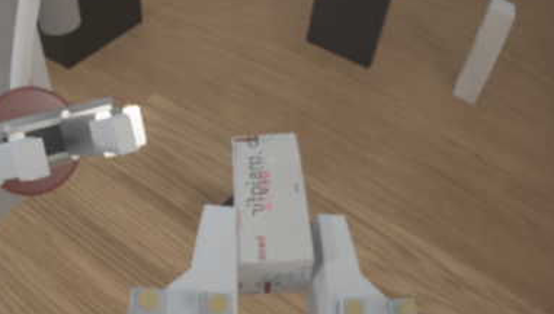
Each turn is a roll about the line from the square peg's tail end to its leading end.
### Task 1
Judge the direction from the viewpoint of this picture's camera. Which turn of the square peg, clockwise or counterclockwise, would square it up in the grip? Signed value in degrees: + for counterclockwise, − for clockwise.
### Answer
-14
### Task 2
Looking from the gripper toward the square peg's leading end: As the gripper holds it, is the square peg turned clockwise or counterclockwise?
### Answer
Counterclockwise
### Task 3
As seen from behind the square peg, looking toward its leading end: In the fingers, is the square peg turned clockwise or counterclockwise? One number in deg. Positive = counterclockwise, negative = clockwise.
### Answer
+14
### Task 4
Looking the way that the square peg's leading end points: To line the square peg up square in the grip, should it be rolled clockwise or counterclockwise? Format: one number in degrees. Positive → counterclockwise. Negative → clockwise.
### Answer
-14
